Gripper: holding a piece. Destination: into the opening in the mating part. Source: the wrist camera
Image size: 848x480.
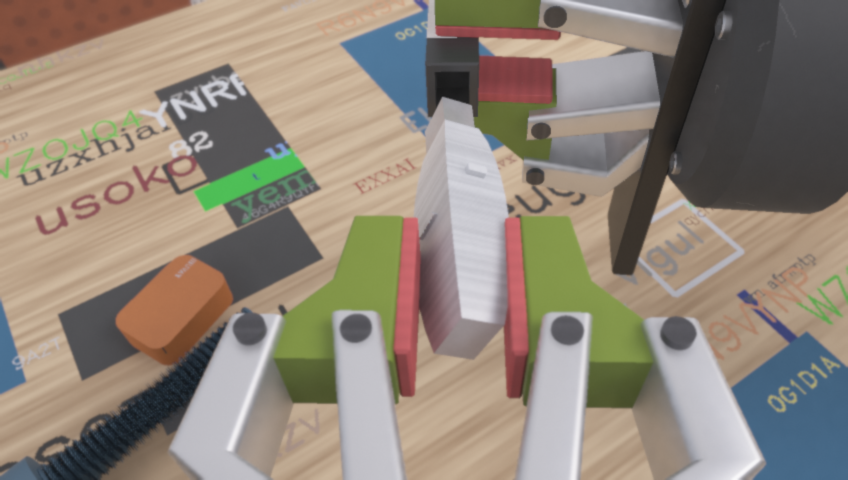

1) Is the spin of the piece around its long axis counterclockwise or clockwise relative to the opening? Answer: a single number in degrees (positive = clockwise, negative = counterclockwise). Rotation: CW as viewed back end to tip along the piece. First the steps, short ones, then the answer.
Across its tip, its midline runs from [434, 113] to [461, 121]
Matched to the opening, that would run from [433, 118] to [462, 116]
So it's rolled about 23° clockwise
Answer: 23
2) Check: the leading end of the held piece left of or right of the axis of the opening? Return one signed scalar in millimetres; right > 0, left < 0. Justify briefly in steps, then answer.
Tip at [447, 117], opening at [452, 92]
Gap along the axis ≈ 4.8 mm
Pushed straight in, it lands at [448, 102]
Its miss has a component of 4.0 px left
Scale that way ≈ 4.82 px/mm
Offset = 4.0 / 4.82 = 0.8 mm
Answer: -0.8
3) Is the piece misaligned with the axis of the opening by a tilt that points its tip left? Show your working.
Tip at [447, 117]
50 mm back along its center line: [467, 327]
If it were straight, that would be at [442, 326]
The difference has a component of 24.3 px right
At about 6.39 px/mm, that's 24.3 / 6.39 = 3.8 mm
Its back end leans asin(3.8 / 50) = 4° that way, so its tip points left
Answer: yes
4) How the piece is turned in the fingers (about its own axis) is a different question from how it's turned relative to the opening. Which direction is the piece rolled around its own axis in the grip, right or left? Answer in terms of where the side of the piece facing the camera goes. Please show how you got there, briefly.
Across its tip, its midline runs from [434, 113] to [461, 121]
Square in the fingers, that would run from [433, 118] to [462, 116]
So it's rolled about 24° right
Answer: right
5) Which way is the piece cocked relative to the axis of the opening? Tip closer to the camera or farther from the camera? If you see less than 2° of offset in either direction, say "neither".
neither
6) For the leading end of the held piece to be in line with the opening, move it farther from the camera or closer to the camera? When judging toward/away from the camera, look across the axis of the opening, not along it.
closer
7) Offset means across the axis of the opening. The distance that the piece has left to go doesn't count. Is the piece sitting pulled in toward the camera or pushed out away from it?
Pushed out away from the camera, 2.6 mm.
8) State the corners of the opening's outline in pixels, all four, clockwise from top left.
[434, 71], [470, 71], [469, 111], [435, 111]
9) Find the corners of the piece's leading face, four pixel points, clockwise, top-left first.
[442, 96], [470, 104], [452, 136], [426, 129]
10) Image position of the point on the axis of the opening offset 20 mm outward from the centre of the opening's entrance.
[451, 159]
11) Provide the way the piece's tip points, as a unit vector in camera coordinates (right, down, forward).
[-0.04, -0.78, 0.63]
